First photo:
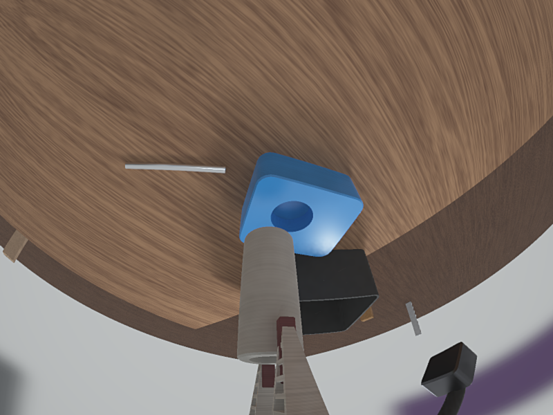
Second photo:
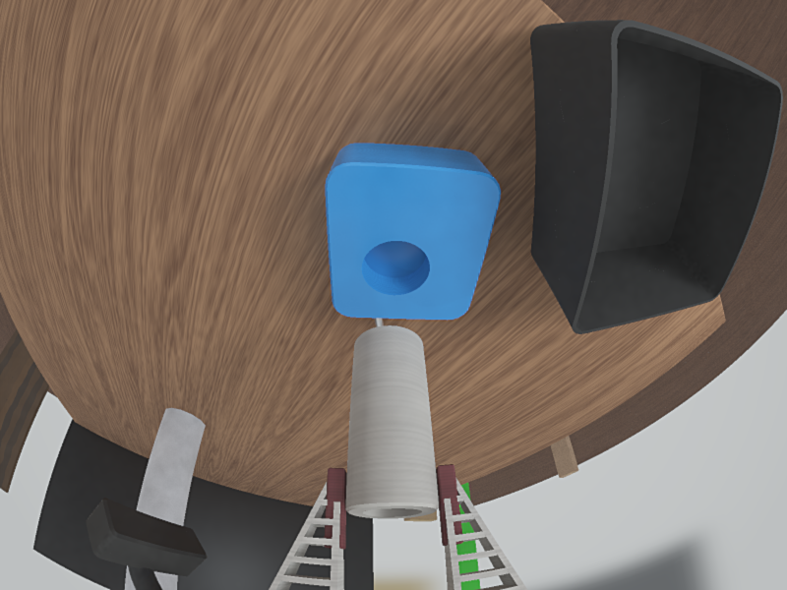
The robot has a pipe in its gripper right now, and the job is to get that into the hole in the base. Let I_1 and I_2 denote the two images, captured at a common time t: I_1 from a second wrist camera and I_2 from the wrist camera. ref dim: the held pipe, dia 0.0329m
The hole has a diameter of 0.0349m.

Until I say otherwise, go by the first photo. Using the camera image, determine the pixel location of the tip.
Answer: [268, 243]

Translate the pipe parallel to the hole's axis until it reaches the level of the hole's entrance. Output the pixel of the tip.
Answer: [268, 209]

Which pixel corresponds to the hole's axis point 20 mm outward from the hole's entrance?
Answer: [294, 236]

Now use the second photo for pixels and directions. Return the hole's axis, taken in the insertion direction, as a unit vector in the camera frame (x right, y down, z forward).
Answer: [-0.03, -0.68, 0.73]

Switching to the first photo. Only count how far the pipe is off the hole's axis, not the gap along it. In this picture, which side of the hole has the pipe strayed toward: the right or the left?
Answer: It has strayed toward the left.

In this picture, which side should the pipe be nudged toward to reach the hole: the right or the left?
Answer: It should be nudged toward the right.

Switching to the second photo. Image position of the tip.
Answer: [388, 348]

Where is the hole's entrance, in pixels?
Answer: [395, 269]

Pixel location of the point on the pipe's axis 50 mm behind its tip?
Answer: [390, 448]

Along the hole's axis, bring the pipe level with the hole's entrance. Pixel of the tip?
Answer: [387, 300]

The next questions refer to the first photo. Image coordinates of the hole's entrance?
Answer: [292, 217]

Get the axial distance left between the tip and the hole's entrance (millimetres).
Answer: 34.4 mm

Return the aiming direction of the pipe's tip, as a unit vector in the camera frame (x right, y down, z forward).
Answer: [-0.03, -0.67, 0.74]

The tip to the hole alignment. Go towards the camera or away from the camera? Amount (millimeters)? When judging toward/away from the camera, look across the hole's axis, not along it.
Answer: Away, 10.7 mm

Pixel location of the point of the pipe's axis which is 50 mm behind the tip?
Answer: [269, 313]

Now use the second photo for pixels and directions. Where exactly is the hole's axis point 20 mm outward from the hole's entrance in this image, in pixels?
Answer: [397, 295]
